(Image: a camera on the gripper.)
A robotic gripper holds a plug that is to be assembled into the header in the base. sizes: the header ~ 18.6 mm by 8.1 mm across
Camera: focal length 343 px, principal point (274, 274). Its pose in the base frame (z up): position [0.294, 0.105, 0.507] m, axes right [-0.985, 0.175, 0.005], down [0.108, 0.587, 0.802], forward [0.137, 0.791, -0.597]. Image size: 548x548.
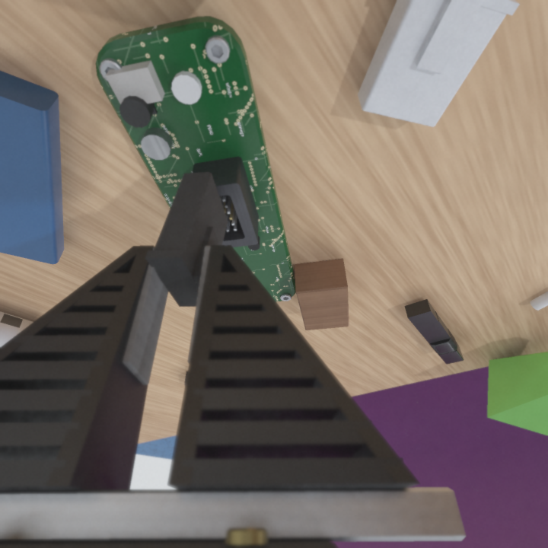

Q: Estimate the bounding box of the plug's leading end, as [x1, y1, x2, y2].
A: [183, 171, 228, 222]

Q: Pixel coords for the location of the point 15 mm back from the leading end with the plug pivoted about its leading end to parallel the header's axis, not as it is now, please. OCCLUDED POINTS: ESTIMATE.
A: (200, 239)

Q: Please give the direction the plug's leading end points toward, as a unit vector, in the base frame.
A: [-0.11, 0.00, -0.99]

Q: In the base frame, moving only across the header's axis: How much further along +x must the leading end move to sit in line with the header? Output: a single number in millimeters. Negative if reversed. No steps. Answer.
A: -1.4

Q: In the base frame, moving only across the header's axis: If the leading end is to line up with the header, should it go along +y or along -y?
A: +y

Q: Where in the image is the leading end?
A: (207, 199)

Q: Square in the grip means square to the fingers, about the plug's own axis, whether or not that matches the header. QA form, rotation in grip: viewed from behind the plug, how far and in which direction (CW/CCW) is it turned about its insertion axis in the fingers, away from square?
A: 8° CCW

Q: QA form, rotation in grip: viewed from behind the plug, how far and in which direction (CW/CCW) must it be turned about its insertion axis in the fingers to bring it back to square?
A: 8° CW

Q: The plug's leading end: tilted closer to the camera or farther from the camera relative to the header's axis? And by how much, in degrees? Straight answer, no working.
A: 2 degrees closer

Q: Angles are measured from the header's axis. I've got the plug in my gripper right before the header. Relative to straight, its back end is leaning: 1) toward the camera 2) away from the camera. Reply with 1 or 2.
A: 2

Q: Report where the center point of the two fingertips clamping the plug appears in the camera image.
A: (187, 261)

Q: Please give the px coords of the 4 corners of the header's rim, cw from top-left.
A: (202, 198), (229, 194), (245, 238), (221, 241)

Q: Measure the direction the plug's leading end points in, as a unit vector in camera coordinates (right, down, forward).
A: [0.10, -0.81, 0.58]

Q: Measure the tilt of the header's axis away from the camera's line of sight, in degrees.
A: 45

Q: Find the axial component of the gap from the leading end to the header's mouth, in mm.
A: 3.3

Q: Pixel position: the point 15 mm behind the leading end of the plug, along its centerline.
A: (194, 240)

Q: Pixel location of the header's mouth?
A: (225, 219)

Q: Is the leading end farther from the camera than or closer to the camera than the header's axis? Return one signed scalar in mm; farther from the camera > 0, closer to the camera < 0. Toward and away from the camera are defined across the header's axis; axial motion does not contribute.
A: -10.1

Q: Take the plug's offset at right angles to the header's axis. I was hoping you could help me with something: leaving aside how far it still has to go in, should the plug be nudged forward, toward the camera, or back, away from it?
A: back

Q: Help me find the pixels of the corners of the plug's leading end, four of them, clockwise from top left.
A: (183, 172), (211, 171), (228, 221), (204, 222)

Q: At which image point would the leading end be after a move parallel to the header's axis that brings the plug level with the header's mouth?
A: (208, 190)

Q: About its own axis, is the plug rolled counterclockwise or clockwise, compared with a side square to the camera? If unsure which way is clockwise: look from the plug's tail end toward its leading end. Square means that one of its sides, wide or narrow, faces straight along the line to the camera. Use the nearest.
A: counterclockwise

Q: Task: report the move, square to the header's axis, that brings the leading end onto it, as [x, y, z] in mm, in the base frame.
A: [-1.4, 11.6, 0.0]

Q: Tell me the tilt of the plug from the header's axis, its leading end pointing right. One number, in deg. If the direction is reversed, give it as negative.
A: +6

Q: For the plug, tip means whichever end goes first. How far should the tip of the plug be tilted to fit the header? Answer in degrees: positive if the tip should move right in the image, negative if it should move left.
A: -6°
